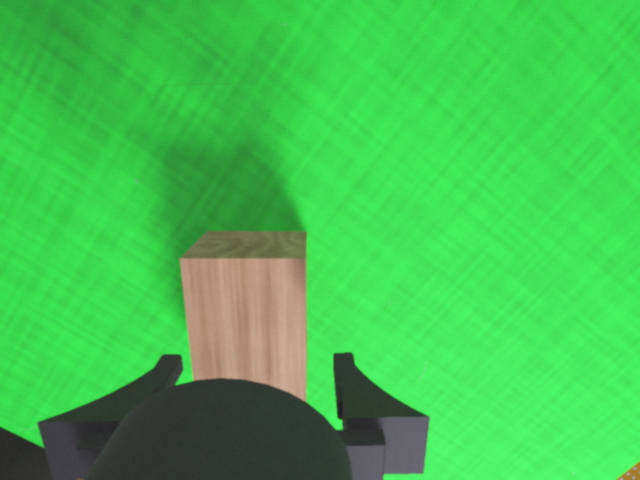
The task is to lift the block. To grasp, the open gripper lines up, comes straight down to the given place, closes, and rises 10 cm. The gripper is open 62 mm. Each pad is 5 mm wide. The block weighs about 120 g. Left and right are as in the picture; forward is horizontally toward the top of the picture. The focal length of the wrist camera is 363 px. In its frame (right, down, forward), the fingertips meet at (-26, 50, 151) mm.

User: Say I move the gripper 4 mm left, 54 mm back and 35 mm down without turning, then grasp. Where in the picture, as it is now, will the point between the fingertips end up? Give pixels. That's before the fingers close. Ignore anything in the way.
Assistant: (264, 405)

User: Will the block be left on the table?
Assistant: Yes

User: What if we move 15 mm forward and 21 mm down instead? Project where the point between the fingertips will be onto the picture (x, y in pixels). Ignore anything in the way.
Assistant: (263, 304)

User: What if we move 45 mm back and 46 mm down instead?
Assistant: (273, 379)

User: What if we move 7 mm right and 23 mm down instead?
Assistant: (279, 330)

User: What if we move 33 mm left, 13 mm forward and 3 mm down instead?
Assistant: (177, 330)

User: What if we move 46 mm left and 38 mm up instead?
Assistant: (91, 438)

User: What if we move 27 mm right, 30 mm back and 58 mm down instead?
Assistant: (321, 343)

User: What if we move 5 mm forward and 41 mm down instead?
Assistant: (269, 304)

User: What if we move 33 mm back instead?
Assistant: (262, 424)
